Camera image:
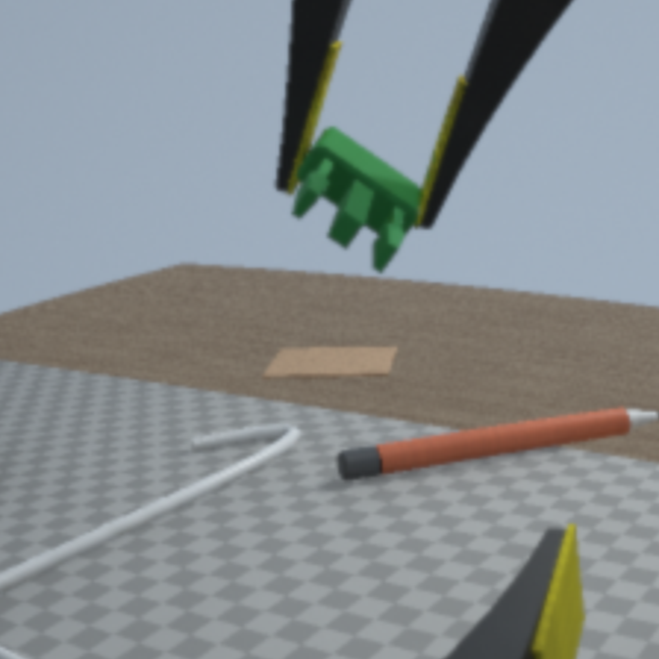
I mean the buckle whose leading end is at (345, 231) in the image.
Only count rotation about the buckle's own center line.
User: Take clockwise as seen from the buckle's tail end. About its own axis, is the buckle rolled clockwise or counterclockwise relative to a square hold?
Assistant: counterclockwise

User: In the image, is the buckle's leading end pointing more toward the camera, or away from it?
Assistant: toward

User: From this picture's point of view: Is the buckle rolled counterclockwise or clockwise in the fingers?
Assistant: clockwise

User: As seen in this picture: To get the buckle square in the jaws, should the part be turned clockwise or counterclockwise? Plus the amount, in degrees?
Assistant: counterclockwise, 20°

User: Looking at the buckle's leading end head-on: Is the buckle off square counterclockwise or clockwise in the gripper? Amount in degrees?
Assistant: clockwise, 20°
